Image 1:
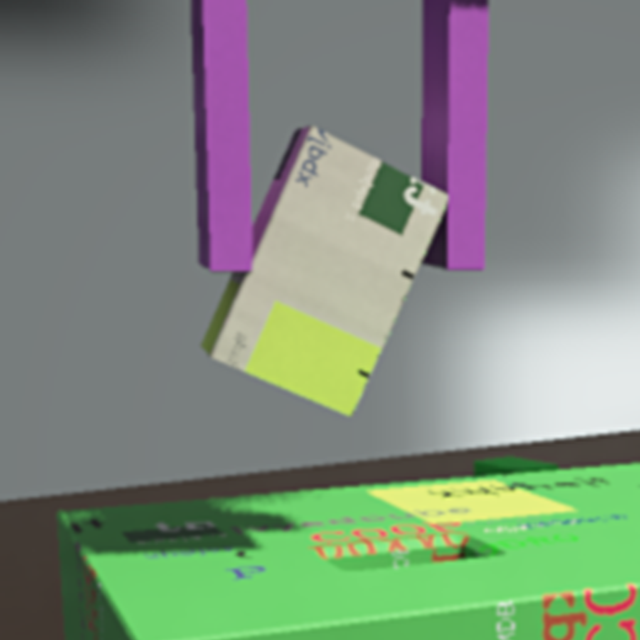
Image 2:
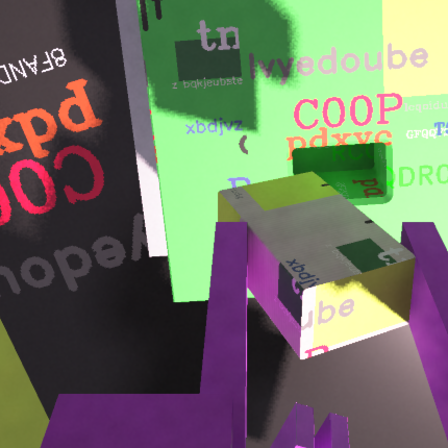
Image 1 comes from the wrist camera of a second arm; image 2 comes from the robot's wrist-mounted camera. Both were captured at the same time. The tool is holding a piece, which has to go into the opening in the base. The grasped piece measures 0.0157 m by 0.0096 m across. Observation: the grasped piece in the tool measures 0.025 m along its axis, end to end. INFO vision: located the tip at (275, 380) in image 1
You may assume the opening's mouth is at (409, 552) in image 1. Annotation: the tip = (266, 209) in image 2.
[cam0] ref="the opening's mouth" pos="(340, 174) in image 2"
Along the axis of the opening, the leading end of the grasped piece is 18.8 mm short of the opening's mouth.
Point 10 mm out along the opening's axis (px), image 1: (407, 459)
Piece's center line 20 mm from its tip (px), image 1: (354, 203)
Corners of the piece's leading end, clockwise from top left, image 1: (199, 345), (334, 402), (353, 417), (210, 356)
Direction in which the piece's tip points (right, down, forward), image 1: [-0.41, 0.91, 0.06]
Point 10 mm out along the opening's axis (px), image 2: (348, 199)
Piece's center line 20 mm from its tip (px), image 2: (339, 285)
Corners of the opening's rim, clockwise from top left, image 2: (291, 150), (386, 143), (388, 198), (295, 204)
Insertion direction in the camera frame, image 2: [0.01, -0.28, 0.96]
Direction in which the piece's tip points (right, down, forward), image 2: [-0.42, -0.31, 0.85]
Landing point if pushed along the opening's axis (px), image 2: (264, 161)
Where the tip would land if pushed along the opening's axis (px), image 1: (282, 557)
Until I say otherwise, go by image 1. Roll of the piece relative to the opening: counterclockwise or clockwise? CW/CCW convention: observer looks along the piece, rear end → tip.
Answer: Clockwise
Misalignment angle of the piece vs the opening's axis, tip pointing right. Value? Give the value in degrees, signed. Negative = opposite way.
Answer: -26
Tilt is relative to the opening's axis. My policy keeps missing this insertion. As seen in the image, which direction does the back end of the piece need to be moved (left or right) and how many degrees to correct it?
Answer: Left, 26 degrees
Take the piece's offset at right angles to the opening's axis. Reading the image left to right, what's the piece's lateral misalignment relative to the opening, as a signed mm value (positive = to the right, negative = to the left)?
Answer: -13.5 mm
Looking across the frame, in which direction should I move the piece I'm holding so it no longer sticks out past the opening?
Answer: To the right.
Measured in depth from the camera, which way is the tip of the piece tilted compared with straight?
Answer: Toward the camera
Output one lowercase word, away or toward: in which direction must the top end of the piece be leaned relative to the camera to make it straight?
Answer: toward
